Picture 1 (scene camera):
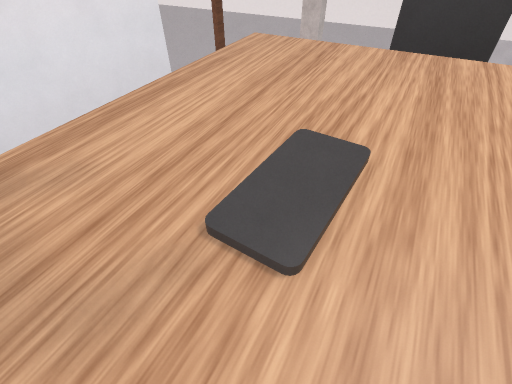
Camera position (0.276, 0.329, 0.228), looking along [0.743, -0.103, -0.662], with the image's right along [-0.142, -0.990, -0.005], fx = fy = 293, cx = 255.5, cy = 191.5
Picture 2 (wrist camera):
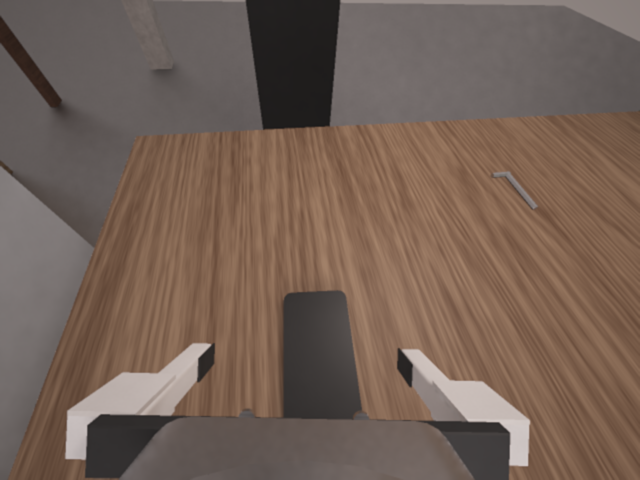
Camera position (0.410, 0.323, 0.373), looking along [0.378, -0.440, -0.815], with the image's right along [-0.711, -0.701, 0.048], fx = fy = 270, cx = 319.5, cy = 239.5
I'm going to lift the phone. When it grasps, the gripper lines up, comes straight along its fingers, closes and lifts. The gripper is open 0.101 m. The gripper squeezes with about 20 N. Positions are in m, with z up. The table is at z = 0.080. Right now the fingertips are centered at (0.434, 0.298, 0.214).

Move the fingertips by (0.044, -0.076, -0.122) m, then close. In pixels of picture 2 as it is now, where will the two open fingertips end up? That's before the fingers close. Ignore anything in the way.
(282, 298) and (373, 301)

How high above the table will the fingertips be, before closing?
0.012 m

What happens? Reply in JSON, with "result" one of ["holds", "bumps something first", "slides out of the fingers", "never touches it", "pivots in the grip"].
{"result": "slides out of the fingers"}

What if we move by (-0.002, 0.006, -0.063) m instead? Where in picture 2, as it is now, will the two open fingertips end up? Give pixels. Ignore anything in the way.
(232, 381) and (370, 384)

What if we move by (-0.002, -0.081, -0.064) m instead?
(316, 302) and (431, 306)

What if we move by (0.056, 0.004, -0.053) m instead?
(188, 319) and (317, 323)

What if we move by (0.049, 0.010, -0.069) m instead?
(193, 337) and (318, 340)

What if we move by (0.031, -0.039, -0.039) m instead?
(249, 297) and (379, 302)

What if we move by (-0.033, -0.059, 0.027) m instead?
(335, 304) and (525, 310)

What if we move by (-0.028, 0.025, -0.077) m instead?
(235, 436) and (378, 439)

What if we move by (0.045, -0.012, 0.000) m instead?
(191, 286) and (350, 291)
